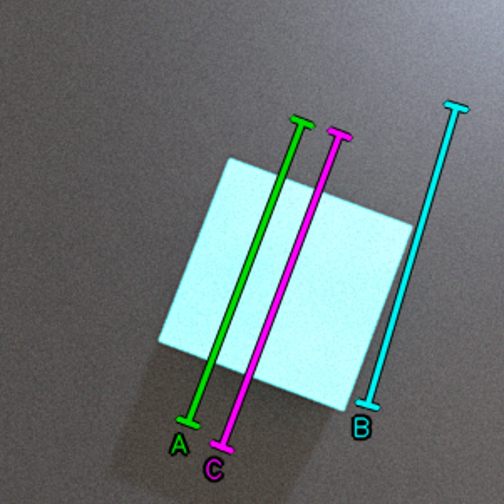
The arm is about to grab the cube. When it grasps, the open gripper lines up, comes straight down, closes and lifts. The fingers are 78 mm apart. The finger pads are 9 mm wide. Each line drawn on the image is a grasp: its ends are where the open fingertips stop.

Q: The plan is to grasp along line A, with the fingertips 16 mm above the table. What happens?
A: It's held firmly, and lifts cleanly.
